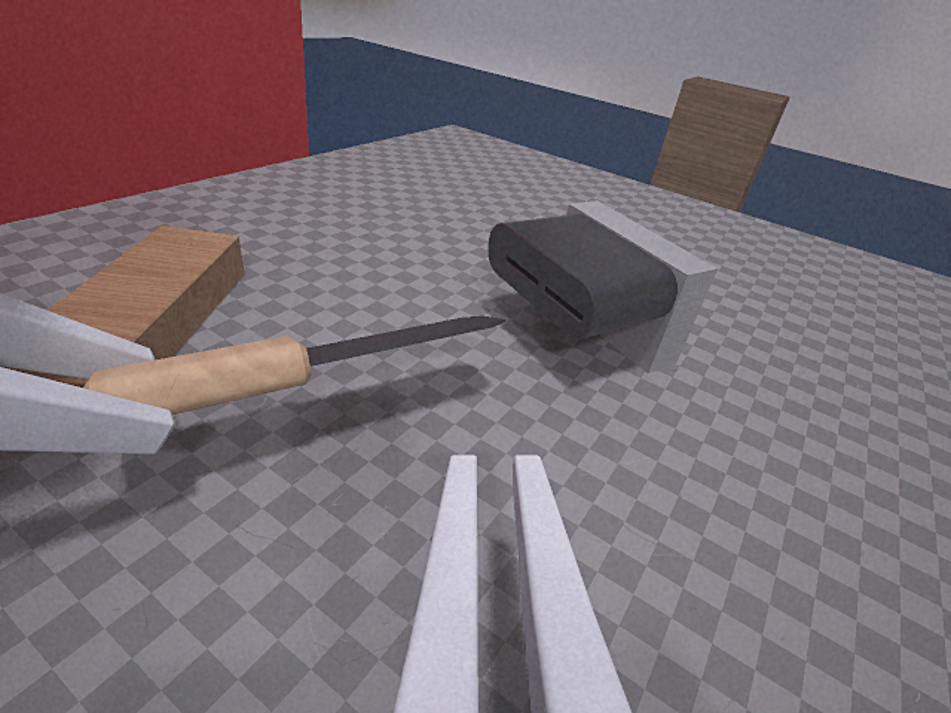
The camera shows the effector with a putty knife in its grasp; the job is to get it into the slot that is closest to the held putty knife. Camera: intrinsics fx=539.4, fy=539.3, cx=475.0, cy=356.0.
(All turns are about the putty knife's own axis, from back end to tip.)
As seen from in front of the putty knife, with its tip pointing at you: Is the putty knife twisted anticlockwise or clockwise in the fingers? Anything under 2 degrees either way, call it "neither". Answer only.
clockwise
